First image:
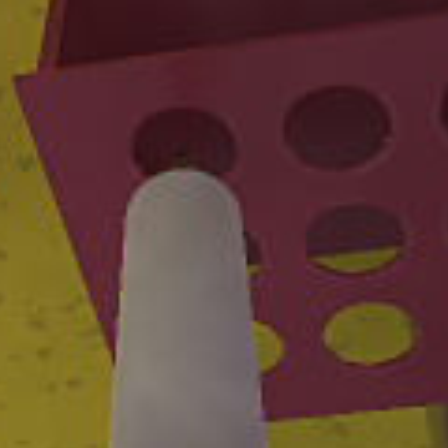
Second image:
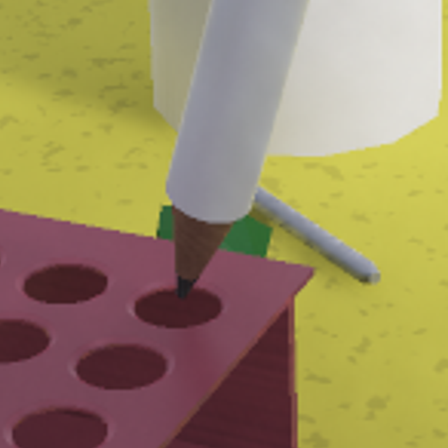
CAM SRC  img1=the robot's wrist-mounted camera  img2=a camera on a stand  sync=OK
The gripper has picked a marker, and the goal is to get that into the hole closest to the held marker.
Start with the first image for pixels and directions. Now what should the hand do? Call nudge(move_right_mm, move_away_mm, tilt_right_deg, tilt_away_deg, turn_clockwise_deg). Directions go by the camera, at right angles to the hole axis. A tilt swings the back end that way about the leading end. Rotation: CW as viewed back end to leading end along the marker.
nudge(0.2, 0.8, -1, 19, 0)
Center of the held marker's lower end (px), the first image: (182, 155)
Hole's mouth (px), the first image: (184, 153)
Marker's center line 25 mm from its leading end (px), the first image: (183, 223)
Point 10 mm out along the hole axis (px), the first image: (181, 196)
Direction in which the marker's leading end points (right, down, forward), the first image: [0.00, -0.44, 0.90]
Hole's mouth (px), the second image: (177, 302)
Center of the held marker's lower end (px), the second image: (181, 296)
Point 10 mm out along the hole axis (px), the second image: (175, 254)
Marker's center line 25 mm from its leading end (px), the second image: (208, 193)
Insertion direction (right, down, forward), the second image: [0.09, 0.93, 0.37]
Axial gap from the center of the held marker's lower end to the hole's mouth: 1.5 mm
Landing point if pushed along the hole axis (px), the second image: (181, 303)
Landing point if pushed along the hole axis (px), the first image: (182, 149)

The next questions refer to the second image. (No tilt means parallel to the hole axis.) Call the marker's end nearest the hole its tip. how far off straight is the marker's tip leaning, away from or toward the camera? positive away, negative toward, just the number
+13°
